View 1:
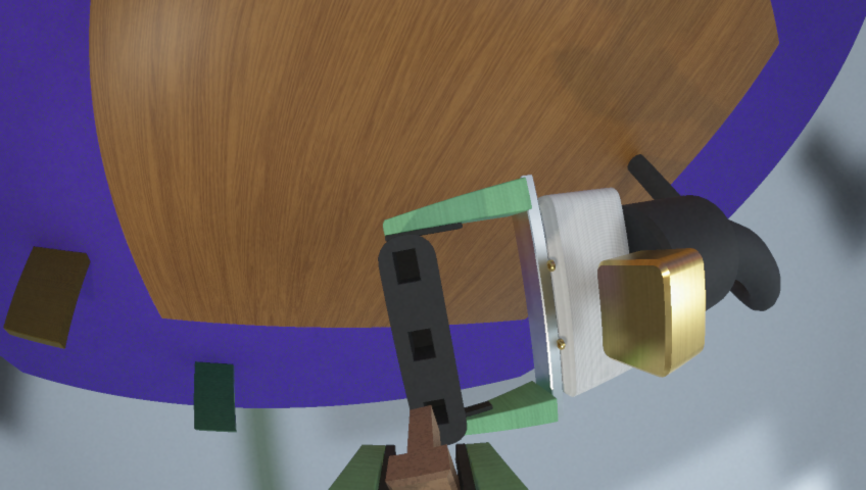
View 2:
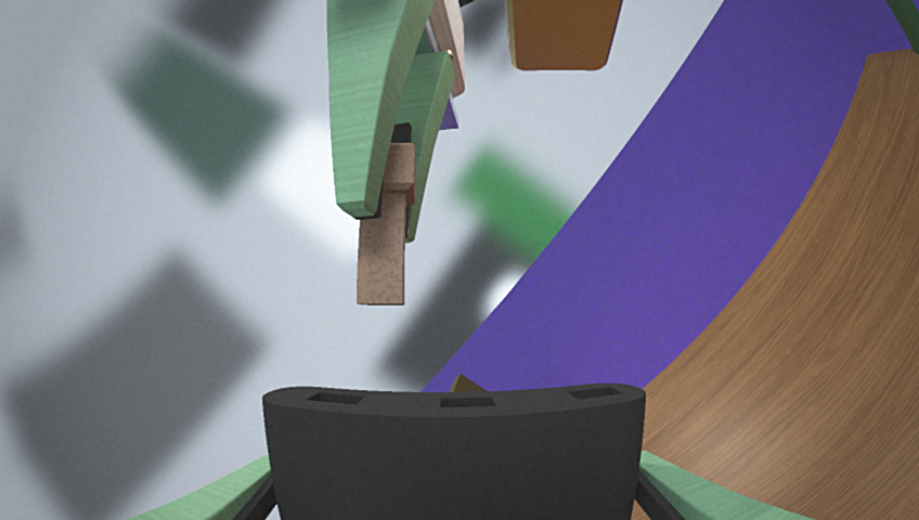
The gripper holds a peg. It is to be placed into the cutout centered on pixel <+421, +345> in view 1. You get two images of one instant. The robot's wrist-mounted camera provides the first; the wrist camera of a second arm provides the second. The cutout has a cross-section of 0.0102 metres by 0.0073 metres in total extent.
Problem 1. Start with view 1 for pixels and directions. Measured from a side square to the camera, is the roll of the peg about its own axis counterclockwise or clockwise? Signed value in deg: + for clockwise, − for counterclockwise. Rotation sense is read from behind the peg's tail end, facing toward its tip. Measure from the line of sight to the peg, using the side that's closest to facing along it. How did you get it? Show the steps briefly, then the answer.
Across its tip, its midline runs from (414, 422) to (435, 417)
Square to the camera, that would run from (413, 420) to (435, 420)
So it's rolled about 15° counterclockwise
So: -15
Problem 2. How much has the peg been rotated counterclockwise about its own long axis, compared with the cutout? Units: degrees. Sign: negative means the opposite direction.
5
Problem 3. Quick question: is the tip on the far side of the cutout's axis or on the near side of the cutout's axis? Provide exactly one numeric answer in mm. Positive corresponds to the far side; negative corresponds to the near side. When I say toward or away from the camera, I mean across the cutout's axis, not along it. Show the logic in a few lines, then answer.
View 1: tip at (424, 420), cutout at (421, 345)
View 2: tip at (381, 304), cutout at (468, 401)
Let g be the gap along the axis, d the offset away from view 1's camera, and s the offset to the right in view 1
s ≈ 0.5 mm
In view 1 it looks 21.9 mm out along the axis: 0.3 g + 0.95 d - 0.01 s = 21.9
In view 2 it looks 18.6 mm out along the axis: 0.97 g + 0.03 d - 0.25 s = 18.6
Solving: g = 18.8 mm, d = 17.1 mm
So: 17.1
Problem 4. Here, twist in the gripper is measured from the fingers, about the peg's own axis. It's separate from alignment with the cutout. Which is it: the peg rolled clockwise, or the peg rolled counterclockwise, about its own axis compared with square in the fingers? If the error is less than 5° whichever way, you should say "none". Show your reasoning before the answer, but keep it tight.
Across its tip, its midline runs from (414, 422) to (435, 417)
Square in the fingers, that would run from (413, 420) to (435, 420)
So it's rolled about 15° counterclockwise
So: Counterclockwise
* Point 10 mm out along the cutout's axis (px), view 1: (421, 355)
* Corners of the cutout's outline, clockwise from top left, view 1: (407, 332), (430, 328), (435, 357), (413, 361)
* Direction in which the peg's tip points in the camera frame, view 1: [-0.03, 0.00, 1.00]
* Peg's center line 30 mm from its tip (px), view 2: (386, 165)
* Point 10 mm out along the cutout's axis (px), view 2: (467, 350)
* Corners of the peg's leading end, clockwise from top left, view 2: (356, 304), (402, 304), (404, 305), (362, 305)
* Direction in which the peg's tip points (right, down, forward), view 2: [0.01, 0.99, -0.15]
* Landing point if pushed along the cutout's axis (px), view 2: (382, 397)
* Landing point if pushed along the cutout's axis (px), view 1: (424, 392)
